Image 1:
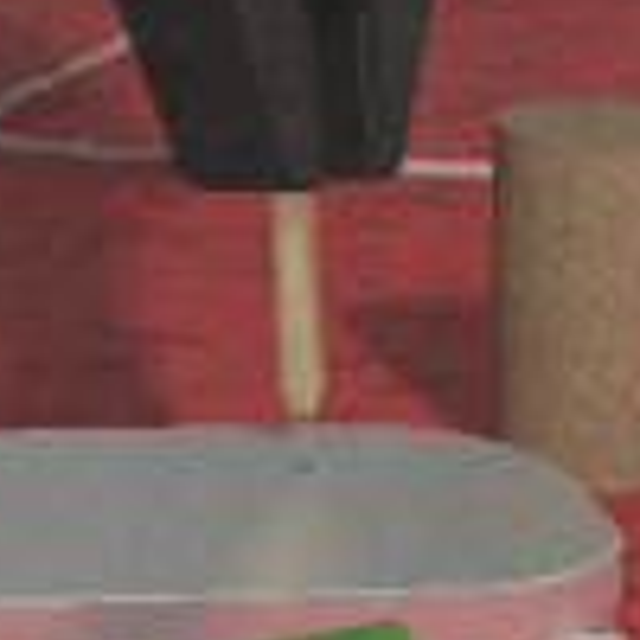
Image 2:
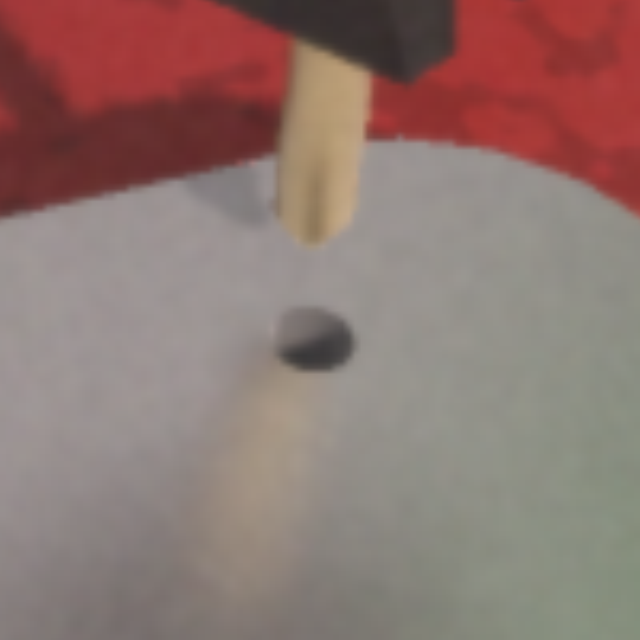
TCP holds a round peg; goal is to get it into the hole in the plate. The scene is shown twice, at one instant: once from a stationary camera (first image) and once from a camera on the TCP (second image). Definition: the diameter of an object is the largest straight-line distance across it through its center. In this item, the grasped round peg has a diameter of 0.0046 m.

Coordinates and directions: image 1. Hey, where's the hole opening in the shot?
(298, 465)
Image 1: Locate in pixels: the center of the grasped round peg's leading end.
(302, 412)
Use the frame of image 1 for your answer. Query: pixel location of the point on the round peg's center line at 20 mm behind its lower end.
(292, 215)
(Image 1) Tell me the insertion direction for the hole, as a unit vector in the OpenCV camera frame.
[-0.05, 0.95, 0.32]
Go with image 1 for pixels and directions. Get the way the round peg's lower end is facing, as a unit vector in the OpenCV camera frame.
[0.03, 0.91, 0.40]
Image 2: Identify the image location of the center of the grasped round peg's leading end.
(309, 235)
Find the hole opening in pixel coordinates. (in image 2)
(311, 339)
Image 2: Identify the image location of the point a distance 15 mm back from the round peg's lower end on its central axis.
(330, 64)
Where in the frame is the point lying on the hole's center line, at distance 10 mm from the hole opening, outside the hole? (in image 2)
(338, 222)
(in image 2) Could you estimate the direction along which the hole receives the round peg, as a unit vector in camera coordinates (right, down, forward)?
[-0.15, 0.76, 0.63]
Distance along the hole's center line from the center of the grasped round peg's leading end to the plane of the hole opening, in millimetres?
4 mm
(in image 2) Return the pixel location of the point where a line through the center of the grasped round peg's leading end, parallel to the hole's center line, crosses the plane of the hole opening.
(300, 282)
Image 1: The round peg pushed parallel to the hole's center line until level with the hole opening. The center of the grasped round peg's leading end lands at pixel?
(300, 453)
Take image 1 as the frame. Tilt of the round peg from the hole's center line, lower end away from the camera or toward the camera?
away
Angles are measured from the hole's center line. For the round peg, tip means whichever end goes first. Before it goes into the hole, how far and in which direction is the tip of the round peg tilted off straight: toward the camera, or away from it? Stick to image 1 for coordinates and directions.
5° away from the camera
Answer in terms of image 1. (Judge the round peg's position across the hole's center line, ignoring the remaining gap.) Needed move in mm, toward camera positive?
4 mm
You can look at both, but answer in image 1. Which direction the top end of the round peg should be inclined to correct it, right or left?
It should be inclined to the right.
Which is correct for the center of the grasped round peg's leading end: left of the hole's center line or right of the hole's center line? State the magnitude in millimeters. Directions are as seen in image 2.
left, 1 mm
